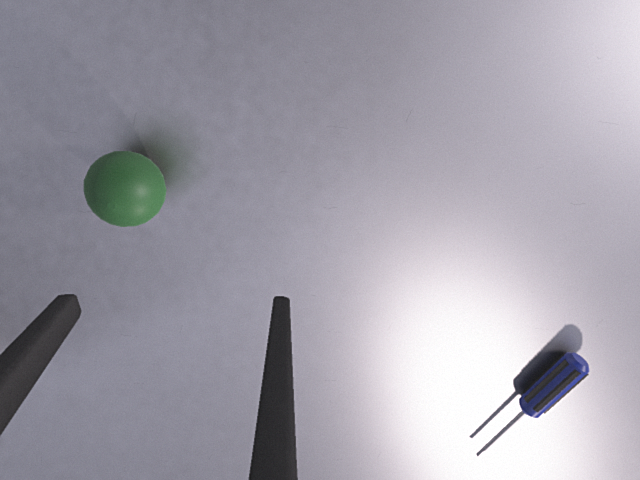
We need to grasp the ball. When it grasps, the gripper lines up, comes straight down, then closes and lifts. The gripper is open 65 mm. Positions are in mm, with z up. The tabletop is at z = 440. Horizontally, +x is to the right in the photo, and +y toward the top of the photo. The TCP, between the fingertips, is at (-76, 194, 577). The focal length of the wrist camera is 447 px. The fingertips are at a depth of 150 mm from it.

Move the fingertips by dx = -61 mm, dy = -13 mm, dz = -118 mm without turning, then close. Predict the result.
It's held firmly, and lifts cleanly.

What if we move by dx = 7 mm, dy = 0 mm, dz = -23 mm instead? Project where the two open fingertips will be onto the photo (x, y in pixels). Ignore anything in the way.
(126, 265) and (298, 267)

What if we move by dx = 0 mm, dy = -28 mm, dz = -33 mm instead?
(132, 307) and (283, 308)
